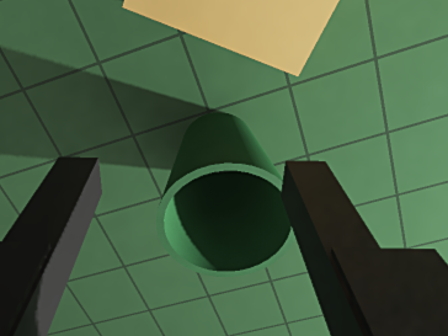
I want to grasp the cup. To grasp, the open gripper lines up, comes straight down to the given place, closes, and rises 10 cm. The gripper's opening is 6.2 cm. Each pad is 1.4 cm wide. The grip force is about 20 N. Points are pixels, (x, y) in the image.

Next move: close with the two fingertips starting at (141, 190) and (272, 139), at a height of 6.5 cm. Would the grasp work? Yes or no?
No
